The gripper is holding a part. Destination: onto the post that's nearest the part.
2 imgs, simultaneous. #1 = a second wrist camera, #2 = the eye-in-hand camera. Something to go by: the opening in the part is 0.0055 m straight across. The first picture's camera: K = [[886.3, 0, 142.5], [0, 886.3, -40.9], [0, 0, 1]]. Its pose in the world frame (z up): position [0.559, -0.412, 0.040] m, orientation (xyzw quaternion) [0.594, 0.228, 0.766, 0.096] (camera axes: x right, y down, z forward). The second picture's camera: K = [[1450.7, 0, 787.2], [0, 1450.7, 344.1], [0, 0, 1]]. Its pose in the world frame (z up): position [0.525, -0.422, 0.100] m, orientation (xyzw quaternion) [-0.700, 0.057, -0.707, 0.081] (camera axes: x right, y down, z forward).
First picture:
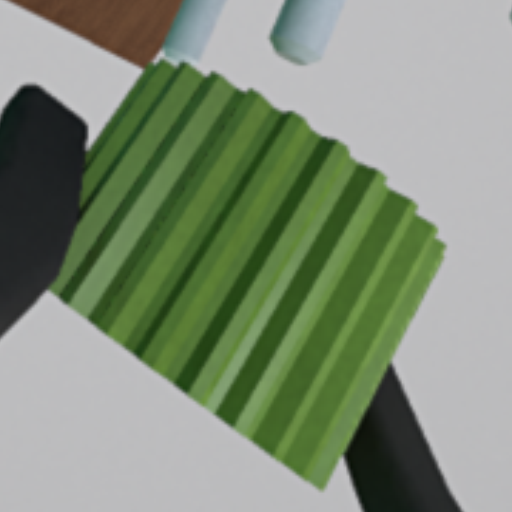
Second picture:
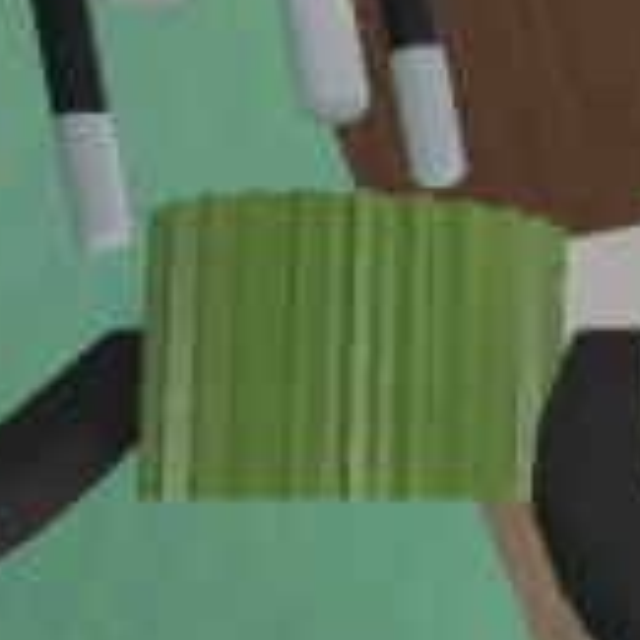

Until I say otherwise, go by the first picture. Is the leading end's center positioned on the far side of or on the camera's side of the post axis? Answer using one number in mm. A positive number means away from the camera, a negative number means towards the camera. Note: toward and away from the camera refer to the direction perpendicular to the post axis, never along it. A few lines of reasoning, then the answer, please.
The first picture: leading end at [285, 161], post at [290, 58]
The second picture: leading end at [364, 227], post at [337, 120]
Let g be the gap along the axis, d the offset away from the first picture's camera, and s the offset to the right in the first picture
s ≈ 3.0 mm
In the first picture it looks 8.3 mm out along the axis: 0.98 g + 0.2 d = 8.3
In the second picture it looks 0.5 mm across the axis (right is positive): 0.62 d + 0.78 s = 0.5
Solving: g = 9.1 mm, d = -3.0 mm
=> -3.0
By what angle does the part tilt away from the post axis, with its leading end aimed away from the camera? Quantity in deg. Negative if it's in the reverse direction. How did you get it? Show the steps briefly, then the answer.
If it were straight, the part would be seen about 84° from end-on
It's seen about 77° from end-on
Its back end leans 84 - 77 = 7° towards the camera, so its leading end points away from the camera
=> 7
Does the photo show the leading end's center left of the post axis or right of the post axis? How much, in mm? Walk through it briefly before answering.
Leading end at [285, 161], post at [290, 58]
Gap along the axis ≈ 9.1 mm
Pushed straight on, it lands at [324, 65]
Its miss has a component of 34.0 px right
Scale that way ≈ 11.4 px/mm
Offset = 34.0 / 11.4 = 3.0 mm
=> 3.0 mm right
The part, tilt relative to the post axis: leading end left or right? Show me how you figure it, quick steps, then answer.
Leading end at [285, 161]
10 mm back along its center line: [223, 264]
If it were straight, that would be at [239, 274]
The difference has a component of 19.1 px left
At about 12.48 px/mm, that's 19.1 / 12.48 = 1.5 mm
Its back end leans asin(1.5 / 10) = 9° that way, so its leading end points right
=> Right
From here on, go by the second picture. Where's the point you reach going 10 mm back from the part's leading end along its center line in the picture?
[361, 365]
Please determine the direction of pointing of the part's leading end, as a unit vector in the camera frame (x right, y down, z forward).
[0.00, -1.00, 0.09]
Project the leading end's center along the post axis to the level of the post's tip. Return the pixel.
[342, 105]
